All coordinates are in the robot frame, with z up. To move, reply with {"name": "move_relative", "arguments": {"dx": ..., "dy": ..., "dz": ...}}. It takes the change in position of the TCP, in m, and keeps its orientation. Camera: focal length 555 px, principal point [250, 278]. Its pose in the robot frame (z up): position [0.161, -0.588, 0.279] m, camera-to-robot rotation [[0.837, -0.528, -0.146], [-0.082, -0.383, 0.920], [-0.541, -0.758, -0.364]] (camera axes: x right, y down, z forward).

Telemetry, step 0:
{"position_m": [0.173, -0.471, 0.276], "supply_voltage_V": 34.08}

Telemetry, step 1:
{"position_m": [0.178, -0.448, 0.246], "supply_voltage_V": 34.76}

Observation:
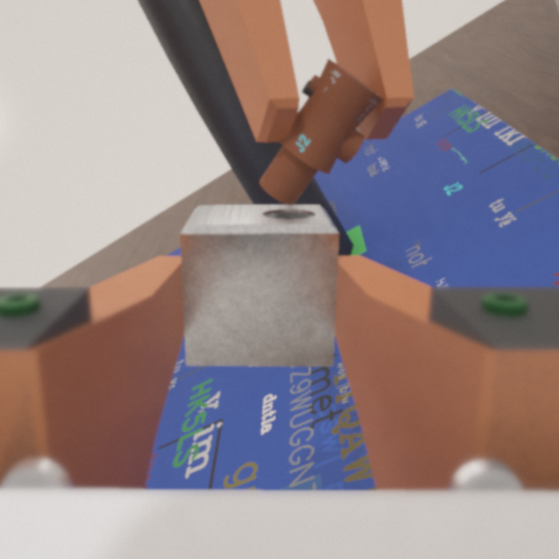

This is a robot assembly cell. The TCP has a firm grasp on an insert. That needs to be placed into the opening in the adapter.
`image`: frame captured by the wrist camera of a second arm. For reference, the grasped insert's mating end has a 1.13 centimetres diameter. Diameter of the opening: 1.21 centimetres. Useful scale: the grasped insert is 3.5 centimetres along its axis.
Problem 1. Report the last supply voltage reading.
34.76 V
